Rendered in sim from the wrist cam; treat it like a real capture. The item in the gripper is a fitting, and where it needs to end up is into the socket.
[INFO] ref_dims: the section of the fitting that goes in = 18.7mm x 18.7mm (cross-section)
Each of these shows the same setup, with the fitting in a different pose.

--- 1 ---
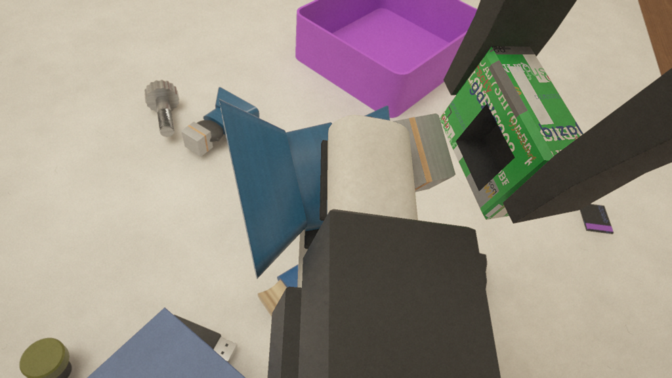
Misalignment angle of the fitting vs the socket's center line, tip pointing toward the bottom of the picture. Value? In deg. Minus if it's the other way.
-6
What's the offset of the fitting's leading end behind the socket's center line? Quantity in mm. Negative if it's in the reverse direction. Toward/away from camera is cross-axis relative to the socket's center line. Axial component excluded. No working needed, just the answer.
6
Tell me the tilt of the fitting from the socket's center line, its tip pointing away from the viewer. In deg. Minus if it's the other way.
-9
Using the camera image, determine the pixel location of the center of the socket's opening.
[482, 148]
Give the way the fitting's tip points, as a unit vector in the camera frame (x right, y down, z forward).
[0.96, -0.20, 0.21]

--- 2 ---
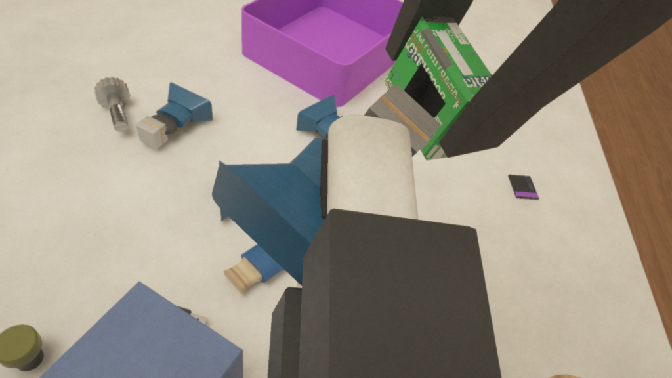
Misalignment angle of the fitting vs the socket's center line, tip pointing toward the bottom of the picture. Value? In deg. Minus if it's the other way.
-28
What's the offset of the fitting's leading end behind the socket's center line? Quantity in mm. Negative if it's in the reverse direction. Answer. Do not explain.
-16
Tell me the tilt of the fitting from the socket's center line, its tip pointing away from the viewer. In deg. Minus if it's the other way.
13
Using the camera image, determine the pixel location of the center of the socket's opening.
[420, 101]
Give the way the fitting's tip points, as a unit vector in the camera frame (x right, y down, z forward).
[0.60, -0.62, 0.51]

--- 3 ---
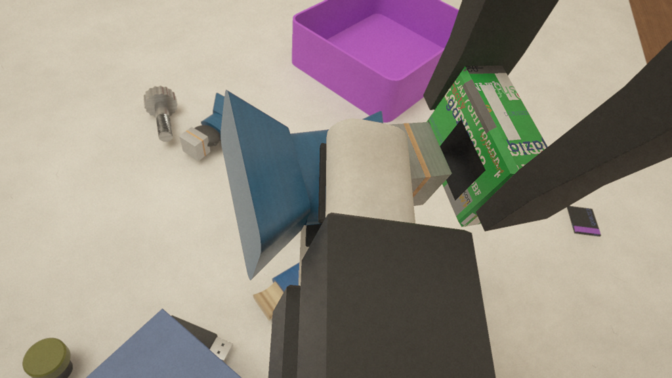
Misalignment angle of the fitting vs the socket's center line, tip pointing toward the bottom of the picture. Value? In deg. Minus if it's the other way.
0
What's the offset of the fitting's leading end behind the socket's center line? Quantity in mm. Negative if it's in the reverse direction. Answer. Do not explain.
0
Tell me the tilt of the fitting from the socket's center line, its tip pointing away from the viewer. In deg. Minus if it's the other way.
0
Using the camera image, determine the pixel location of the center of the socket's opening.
[458, 161]
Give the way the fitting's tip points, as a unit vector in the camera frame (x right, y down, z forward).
[0.92, -0.11, 0.37]

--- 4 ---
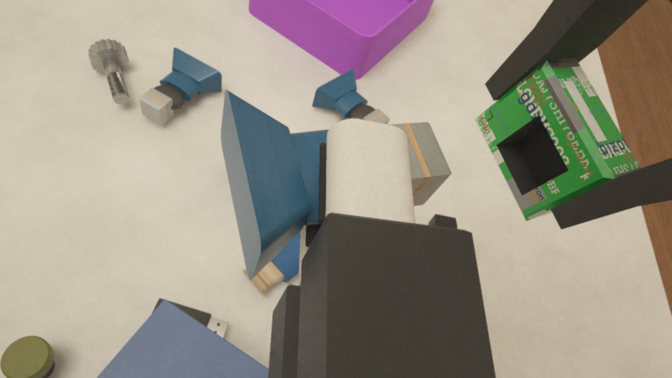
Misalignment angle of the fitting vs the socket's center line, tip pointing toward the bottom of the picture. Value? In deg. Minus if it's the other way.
5
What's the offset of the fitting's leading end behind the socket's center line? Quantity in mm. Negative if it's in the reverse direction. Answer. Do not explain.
15
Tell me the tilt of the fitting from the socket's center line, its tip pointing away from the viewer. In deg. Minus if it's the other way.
-8
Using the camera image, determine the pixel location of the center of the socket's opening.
[530, 156]
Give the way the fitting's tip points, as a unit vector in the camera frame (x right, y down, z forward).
[0.92, -0.11, 0.37]

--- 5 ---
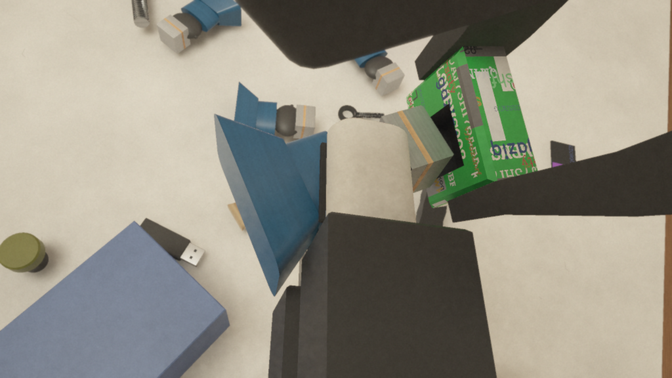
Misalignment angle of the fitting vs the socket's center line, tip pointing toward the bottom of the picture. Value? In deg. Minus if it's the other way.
-11
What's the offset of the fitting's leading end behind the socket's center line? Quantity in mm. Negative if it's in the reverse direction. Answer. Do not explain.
2
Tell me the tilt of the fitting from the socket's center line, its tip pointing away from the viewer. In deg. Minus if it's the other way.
-1
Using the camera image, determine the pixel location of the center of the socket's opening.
[438, 144]
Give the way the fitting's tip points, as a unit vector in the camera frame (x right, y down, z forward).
[0.90, -0.29, 0.33]

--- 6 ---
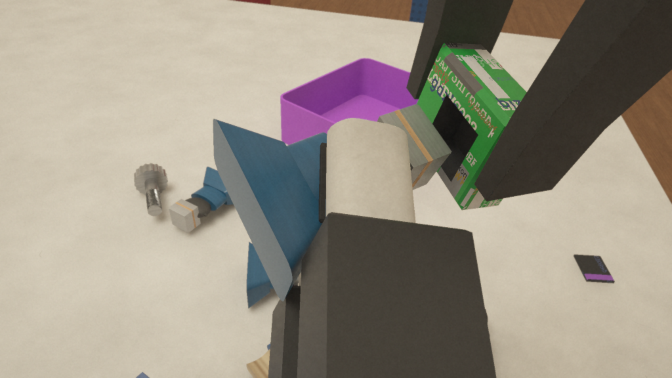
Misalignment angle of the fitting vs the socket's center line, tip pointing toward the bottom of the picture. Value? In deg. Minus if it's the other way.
-14
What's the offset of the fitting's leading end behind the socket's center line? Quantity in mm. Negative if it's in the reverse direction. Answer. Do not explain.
6
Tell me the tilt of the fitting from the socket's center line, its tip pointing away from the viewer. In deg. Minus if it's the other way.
2
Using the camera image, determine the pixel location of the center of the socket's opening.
[448, 138]
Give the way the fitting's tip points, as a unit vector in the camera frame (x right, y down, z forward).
[0.86, -0.33, 0.39]

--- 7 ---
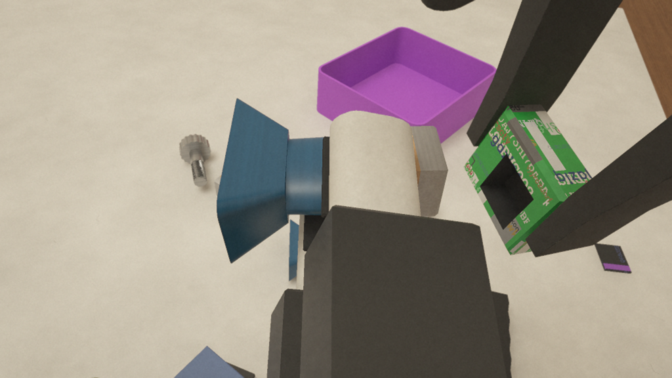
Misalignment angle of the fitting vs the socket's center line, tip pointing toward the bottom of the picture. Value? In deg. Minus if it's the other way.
4
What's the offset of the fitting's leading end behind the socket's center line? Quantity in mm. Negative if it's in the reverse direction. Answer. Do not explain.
-12
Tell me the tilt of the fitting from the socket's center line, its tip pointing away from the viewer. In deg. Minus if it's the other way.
-19
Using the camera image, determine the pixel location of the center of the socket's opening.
[504, 192]
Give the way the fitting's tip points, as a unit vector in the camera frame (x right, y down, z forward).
[1.00, -0.03, 0.02]

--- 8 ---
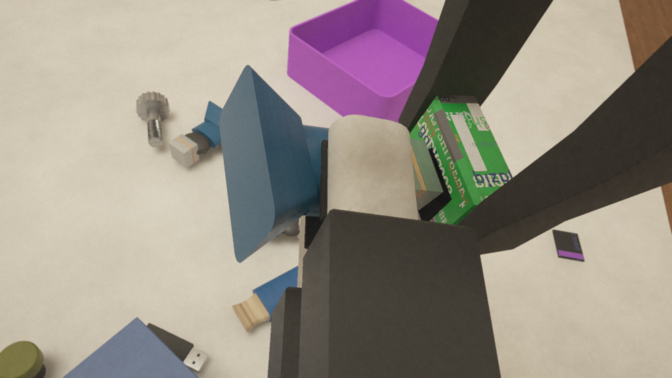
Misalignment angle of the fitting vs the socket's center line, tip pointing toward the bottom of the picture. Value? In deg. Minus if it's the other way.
8
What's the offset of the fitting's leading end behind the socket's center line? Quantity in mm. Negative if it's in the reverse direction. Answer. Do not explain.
1
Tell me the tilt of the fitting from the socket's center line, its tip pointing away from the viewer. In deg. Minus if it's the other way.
11
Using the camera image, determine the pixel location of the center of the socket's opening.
[427, 187]
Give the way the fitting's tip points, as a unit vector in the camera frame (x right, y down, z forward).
[0.84, 0.08, 0.53]
